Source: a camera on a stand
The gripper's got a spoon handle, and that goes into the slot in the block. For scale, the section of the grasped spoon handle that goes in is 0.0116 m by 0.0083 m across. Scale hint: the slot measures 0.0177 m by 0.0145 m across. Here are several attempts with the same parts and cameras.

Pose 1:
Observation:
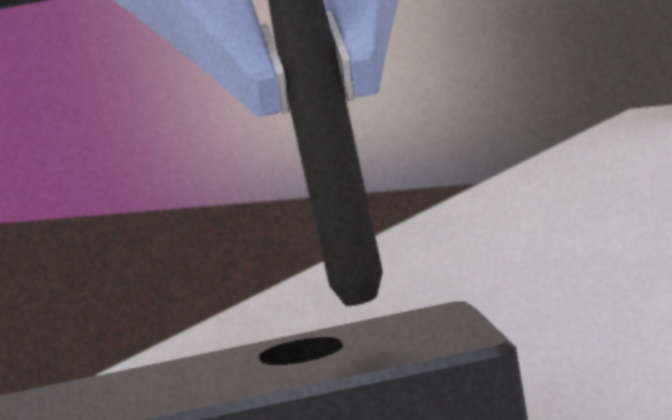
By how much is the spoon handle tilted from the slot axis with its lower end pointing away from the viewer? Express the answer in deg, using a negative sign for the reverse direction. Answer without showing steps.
-3
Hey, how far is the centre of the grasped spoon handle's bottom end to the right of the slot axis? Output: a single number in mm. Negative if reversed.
12
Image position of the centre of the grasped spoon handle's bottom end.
(361, 301)
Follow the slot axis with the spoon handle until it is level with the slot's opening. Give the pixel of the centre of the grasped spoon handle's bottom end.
(367, 335)

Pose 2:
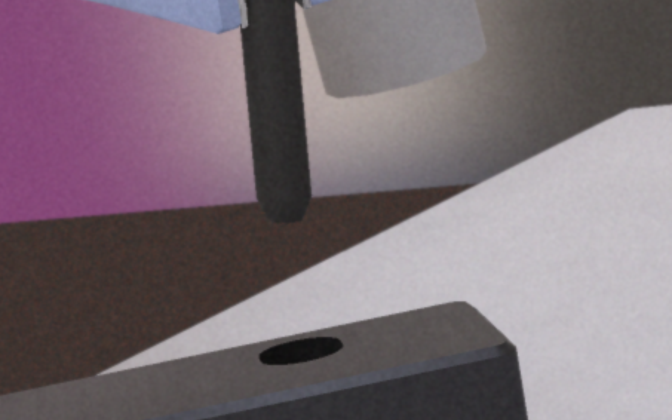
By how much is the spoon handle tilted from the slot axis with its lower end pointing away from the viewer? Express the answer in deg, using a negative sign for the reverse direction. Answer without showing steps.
-2
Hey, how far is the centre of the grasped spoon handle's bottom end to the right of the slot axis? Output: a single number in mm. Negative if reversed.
2
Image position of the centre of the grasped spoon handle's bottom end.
(286, 220)
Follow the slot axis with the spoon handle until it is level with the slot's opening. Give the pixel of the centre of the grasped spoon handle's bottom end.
(310, 348)

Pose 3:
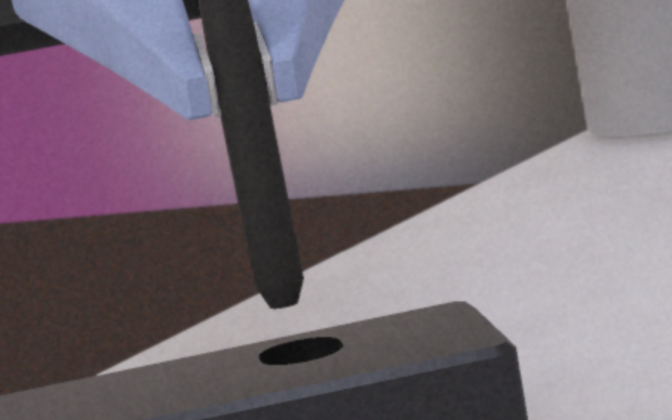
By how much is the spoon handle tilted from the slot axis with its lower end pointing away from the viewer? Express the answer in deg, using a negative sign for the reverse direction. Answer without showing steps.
0
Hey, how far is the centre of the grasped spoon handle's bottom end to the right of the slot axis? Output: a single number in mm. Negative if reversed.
-1
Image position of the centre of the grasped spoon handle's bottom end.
(283, 304)
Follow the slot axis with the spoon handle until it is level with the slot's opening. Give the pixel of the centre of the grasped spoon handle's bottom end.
(293, 352)

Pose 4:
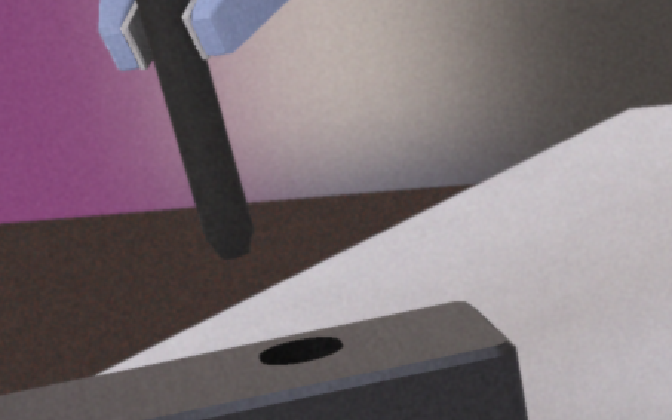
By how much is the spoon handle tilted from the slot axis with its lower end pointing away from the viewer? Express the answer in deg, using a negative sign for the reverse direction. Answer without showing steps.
7
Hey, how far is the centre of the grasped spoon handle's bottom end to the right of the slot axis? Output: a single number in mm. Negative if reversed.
-8
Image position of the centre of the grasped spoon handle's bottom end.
(234, 252)
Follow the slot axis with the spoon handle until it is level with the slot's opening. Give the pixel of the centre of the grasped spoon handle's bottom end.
(256, 360)

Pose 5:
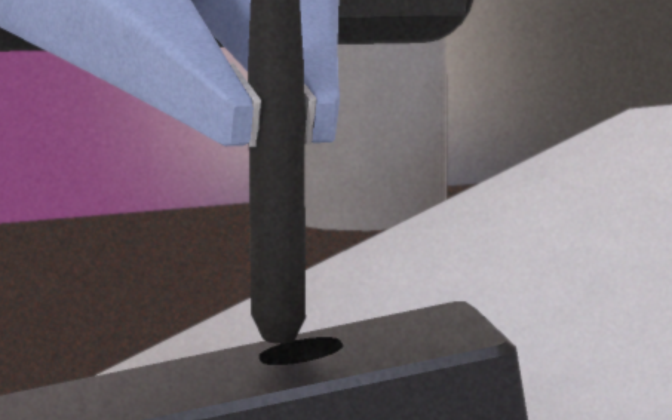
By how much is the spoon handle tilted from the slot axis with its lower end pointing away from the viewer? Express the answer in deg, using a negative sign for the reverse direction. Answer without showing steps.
-1
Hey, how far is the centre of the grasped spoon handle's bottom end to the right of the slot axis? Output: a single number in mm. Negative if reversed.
-3
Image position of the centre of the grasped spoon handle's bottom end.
(278, 339)
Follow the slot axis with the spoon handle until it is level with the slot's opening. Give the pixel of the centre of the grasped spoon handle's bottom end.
(281, 351)

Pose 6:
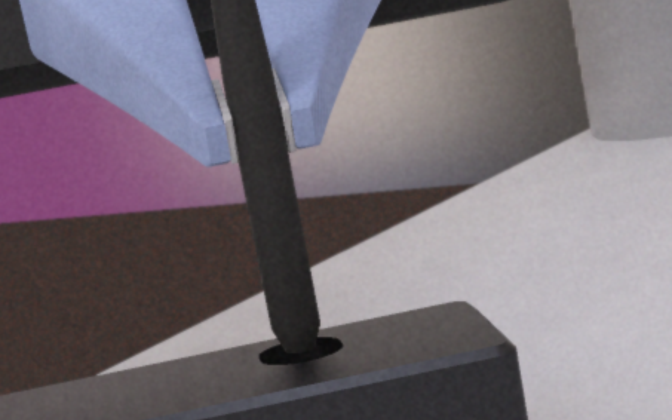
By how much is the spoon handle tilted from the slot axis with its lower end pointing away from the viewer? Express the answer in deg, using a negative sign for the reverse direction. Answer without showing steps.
0
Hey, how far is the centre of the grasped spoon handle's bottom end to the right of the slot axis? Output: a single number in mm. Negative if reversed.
0
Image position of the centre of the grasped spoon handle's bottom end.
(300, 348)
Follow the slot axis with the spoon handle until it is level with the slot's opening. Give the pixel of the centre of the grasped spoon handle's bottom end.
(300, 350)

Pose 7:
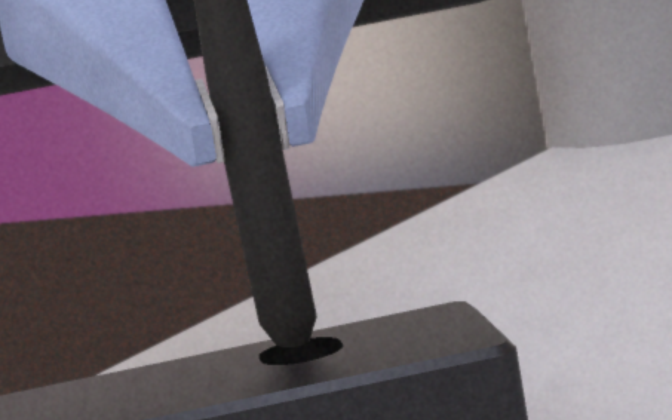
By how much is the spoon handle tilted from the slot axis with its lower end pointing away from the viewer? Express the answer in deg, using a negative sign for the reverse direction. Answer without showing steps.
4
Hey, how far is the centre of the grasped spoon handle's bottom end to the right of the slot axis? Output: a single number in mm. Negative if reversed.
-1
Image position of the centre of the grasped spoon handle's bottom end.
(292, 341)
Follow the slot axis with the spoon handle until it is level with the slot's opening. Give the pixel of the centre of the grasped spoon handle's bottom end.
(294, 350)

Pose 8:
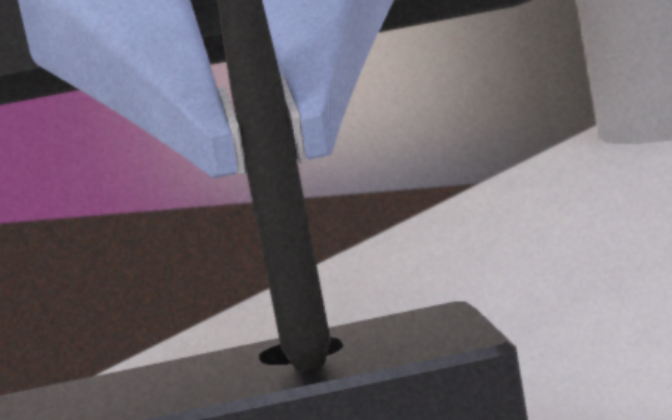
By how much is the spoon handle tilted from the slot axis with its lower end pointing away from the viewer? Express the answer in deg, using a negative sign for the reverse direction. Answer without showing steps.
0
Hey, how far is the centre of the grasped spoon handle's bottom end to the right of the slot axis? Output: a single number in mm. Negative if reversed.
1
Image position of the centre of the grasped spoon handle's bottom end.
(309, 364)
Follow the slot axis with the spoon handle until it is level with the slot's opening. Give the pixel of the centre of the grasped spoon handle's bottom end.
(310, 365)
